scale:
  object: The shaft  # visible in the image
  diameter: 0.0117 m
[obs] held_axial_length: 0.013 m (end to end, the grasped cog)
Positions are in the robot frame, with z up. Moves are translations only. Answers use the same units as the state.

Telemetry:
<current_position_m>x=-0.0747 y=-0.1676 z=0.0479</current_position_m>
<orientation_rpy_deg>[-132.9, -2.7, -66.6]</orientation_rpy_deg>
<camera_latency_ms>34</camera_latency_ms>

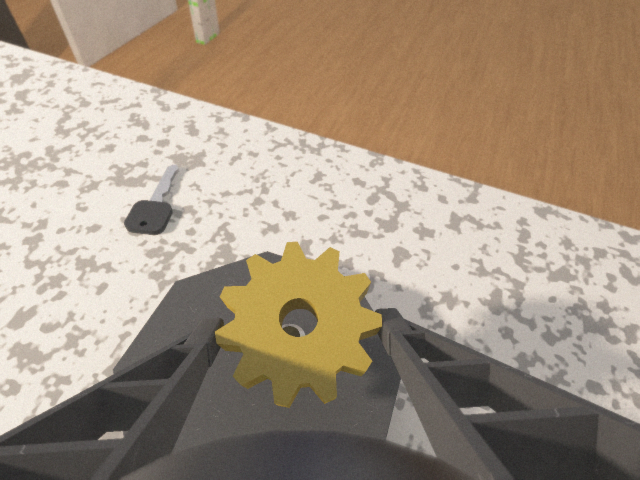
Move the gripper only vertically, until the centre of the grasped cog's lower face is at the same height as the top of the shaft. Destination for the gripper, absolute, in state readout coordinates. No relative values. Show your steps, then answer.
Now at x=-0.0747 y=-0.1676 z=0.0479
Move by x=0.0000 y=0.0000 z=-0.0068
x: -0.0747 + 0.0000 = -0.0747
y: -0.1676 + 0.0000 = -0.1676
z: 0.0479 - 0.0068 = 0.0411
Answer: x=-0.0747 y=-0.1676 z=0.0411
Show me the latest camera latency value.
34 ms
